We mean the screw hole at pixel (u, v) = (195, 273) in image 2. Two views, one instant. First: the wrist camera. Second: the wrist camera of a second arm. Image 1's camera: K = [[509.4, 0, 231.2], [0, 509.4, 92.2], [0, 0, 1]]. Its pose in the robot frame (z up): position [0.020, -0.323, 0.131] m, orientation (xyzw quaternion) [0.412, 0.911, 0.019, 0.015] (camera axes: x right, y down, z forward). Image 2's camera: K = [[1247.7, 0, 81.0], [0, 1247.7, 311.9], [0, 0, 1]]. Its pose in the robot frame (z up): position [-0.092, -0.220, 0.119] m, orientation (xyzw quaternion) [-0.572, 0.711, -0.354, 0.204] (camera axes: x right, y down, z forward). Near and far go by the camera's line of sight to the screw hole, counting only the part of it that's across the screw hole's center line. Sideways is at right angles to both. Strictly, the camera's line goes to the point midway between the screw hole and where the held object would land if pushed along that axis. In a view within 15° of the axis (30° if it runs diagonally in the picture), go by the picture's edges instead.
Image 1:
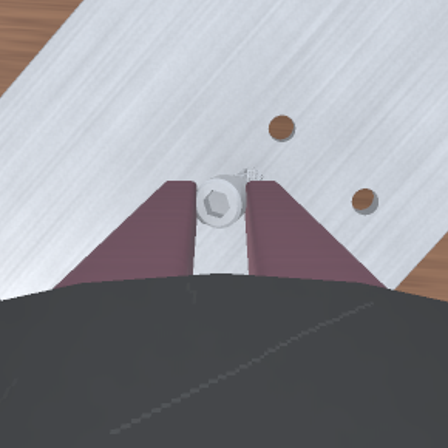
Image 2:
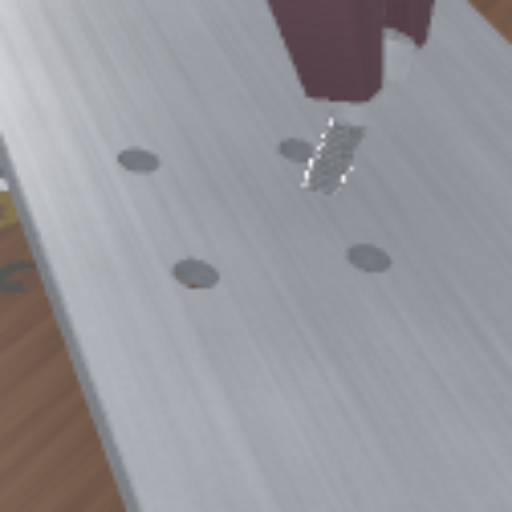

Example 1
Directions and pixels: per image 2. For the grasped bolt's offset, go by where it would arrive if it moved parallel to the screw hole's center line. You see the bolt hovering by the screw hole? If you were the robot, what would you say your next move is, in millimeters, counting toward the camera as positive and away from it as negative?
+23.5 mm

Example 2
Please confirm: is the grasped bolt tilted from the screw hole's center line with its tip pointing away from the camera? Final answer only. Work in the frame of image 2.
no

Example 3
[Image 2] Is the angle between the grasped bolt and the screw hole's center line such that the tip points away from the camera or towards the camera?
towards

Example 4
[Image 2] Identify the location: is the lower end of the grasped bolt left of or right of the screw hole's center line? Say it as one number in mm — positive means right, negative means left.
13.6

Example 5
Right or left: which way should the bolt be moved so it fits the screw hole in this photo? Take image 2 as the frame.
left
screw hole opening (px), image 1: (365, 201)
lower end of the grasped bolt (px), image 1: (251, 179)
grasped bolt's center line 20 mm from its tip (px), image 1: (223, 199)
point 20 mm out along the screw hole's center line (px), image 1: (390, 228)
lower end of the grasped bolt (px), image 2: (319, 190)
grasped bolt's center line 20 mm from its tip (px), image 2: (374, 61)
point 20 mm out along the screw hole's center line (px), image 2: (224, 151)
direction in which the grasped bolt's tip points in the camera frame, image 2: [-0.29, 0.84, 0.45]
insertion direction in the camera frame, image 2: [-0.12, 0.74, 0.67]
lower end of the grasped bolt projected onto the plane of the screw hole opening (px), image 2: (316, 201)
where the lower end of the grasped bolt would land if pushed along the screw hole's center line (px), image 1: (251, 177)
